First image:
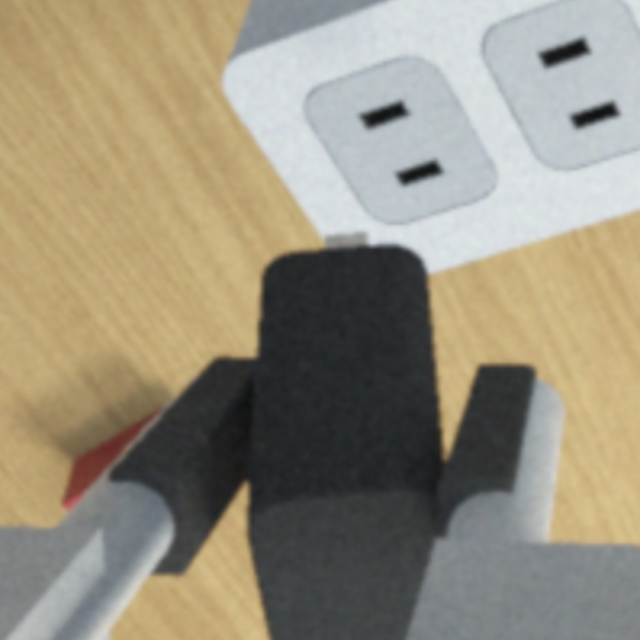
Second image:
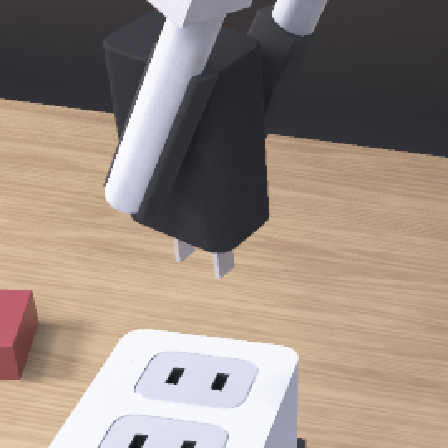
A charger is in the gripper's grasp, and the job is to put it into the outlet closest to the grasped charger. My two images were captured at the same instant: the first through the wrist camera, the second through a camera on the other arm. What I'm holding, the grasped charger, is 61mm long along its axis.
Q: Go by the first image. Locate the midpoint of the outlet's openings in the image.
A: (402, 144)
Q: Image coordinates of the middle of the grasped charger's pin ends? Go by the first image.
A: (351, 270)
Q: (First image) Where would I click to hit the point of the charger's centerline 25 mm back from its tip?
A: (353, 382)
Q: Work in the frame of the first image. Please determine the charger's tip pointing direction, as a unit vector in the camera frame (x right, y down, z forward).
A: [-0.14, -0.61, 0.78]
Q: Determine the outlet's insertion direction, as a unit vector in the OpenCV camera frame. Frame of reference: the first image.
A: [0.02, -0.67, 0.75]
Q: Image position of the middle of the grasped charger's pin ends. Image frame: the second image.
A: (205, 265)
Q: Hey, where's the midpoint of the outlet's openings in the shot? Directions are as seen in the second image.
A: (197, 378)
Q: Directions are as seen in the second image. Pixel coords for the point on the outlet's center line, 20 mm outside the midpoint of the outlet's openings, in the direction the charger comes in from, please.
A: (194, 315)
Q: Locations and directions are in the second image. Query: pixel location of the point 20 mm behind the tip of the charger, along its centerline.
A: (198, 199)
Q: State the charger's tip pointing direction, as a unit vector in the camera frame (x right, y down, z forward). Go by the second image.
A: [-0.01, 0.70, 0.71]
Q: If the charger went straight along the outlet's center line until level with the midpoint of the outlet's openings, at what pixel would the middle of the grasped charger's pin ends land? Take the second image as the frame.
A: (210, 374)
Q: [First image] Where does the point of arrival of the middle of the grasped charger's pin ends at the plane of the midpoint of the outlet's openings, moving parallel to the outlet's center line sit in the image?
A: (379, 136)
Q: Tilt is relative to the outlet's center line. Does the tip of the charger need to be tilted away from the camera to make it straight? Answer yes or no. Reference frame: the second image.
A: no
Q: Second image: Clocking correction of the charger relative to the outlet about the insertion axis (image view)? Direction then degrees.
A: CCW 22.4 deg
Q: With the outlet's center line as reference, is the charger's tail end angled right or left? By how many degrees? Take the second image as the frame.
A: 2.9° left
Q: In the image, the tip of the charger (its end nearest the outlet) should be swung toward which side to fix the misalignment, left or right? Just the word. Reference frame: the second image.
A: left
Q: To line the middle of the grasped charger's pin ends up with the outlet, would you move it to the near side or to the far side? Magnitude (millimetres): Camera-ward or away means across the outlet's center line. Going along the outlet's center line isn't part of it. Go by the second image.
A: 1.7 mm to the near side
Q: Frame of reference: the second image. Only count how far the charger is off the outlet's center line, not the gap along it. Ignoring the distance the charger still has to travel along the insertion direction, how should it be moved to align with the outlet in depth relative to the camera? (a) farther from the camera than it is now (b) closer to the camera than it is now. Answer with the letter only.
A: b
